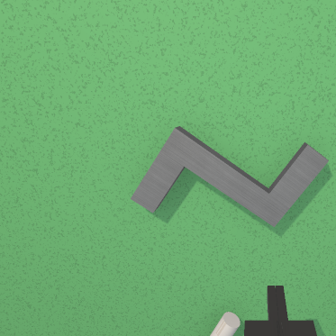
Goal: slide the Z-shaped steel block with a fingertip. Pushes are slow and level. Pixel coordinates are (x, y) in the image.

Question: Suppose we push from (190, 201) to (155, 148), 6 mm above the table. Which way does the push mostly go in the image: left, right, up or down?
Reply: up

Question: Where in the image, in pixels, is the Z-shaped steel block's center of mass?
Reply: (228, 177)

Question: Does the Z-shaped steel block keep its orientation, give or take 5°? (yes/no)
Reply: no
